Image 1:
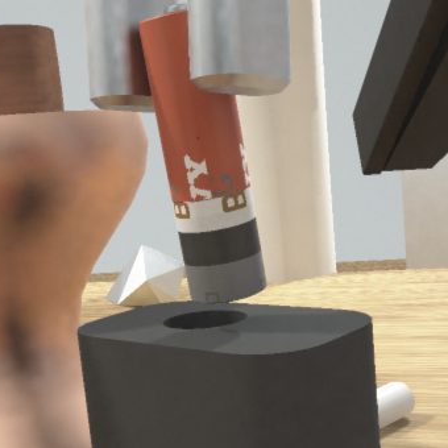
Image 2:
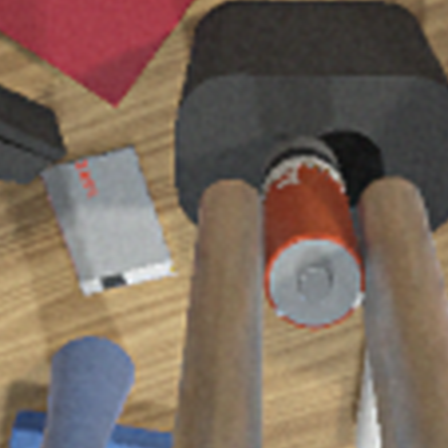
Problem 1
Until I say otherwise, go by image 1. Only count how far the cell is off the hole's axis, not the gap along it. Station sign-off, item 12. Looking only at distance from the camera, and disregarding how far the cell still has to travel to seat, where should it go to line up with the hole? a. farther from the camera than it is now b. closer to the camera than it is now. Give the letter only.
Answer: a
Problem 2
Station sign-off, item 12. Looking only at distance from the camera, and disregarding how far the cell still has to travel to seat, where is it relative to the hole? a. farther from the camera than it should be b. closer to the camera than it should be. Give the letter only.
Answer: b
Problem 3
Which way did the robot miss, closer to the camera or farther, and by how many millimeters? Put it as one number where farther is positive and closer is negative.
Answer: -7.0 mm
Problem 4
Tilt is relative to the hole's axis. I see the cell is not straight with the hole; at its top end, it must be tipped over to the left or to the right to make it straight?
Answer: It must be tipped to the right.
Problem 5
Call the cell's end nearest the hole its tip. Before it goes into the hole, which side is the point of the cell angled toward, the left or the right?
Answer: It's angled toward the right.
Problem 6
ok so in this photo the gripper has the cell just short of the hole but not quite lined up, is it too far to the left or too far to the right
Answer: too far to the right
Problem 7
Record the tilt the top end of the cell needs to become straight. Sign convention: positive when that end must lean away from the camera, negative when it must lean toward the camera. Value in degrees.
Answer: 5°
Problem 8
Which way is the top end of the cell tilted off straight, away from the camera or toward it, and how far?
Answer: Toward the camera, 5 degrees
